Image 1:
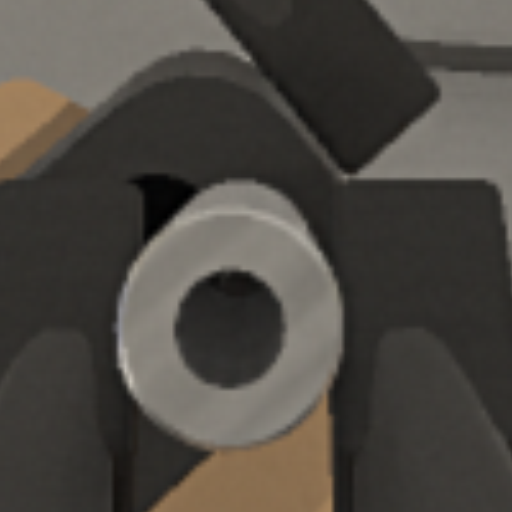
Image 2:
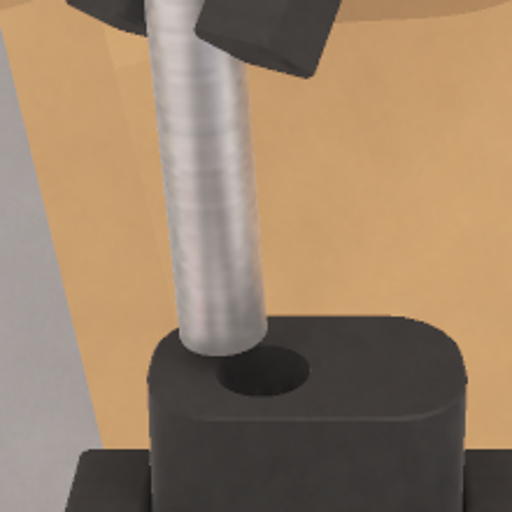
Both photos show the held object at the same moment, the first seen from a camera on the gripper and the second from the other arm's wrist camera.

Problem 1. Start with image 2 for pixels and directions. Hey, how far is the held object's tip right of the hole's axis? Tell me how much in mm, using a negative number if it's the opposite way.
-4.2
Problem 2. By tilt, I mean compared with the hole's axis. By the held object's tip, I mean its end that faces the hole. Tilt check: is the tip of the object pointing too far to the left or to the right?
right
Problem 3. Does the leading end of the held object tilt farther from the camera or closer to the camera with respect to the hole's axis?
farther
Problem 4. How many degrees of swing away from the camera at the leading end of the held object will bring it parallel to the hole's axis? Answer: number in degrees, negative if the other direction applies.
-4
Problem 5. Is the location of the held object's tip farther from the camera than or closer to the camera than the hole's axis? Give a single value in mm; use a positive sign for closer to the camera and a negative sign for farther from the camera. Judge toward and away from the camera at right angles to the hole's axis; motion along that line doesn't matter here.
-4.0
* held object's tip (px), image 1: [239, 258]
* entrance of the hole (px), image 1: [153, 254]
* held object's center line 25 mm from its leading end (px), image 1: [236, 278]
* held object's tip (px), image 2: [223, 329]
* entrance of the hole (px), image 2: [262, 370]
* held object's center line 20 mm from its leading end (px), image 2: [208, 168]
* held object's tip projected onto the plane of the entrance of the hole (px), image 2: [224, 352]
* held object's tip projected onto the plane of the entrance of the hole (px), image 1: [239, 253]
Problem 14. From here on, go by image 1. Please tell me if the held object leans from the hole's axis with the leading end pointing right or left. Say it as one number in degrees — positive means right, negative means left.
0
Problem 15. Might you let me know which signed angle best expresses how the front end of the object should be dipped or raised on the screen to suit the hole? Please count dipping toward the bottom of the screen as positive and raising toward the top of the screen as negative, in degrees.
-5°
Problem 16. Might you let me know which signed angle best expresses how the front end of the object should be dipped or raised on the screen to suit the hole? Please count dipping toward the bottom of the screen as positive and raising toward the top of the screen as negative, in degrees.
-5°
